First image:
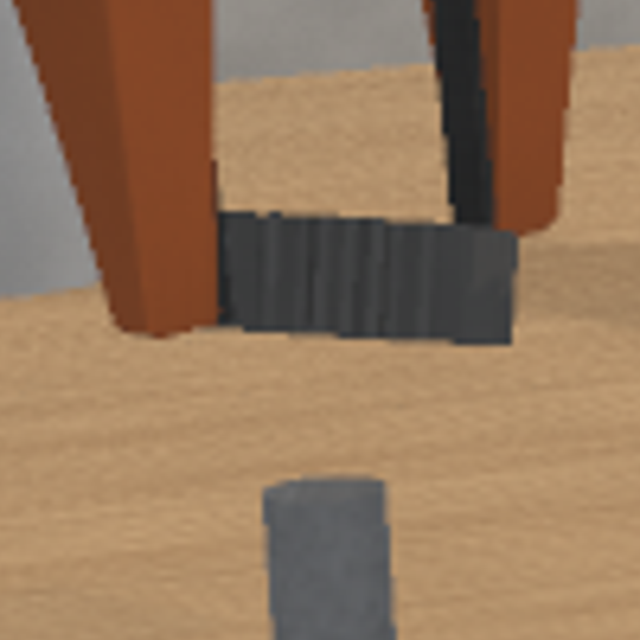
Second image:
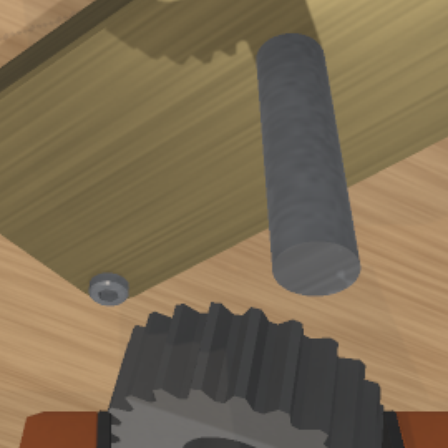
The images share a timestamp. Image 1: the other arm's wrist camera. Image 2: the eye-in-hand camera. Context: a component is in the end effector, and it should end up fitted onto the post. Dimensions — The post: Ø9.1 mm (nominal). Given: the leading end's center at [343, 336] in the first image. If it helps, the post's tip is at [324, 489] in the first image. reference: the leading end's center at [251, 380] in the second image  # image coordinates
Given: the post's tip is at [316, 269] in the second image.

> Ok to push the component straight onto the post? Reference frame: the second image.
Not yet. Swing the component's rear end 13 degrees to the right, pivoting on its leading end. Move the component 7 mm to the right and 4 mm nearer to the camera. Then slide it straight on.
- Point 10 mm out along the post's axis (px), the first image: [315, 354]
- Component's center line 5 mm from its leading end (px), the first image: [347, 269]
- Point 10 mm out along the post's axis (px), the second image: [327, 358]
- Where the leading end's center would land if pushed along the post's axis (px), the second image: [246, 293]
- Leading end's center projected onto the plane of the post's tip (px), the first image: [351, 464]
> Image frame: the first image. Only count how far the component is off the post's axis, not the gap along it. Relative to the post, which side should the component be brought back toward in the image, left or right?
Left
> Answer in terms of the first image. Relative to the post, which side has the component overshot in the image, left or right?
Right
